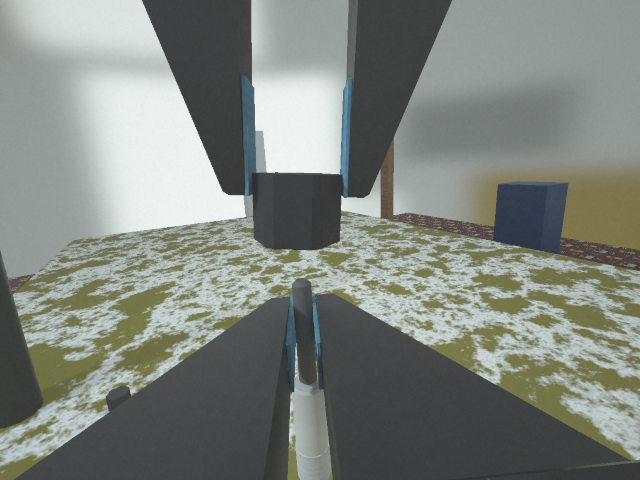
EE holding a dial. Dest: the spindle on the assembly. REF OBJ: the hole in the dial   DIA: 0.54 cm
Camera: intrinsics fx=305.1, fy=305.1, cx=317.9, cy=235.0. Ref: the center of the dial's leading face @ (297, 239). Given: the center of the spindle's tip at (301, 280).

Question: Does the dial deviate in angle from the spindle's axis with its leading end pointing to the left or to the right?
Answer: left

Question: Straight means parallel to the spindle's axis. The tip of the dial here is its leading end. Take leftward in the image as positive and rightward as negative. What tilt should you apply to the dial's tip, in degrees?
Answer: -4°

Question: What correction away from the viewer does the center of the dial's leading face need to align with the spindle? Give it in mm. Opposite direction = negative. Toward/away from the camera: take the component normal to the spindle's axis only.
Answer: -3.7

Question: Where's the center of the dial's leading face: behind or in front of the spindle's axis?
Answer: behind

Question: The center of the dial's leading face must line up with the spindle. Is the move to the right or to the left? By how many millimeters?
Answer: right, 0.3 mm
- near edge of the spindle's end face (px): (301, 282)
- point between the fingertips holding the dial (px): (297, 194)
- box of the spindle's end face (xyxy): [295, 277, 307, 282]
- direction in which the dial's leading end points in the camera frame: [-0.02, 0.97, 0.22]
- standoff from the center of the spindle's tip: 10.0 mm
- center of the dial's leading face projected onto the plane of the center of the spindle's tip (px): (299, 275)
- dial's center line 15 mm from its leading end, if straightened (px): (293, 182)
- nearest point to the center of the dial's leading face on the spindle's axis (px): (298, 242)
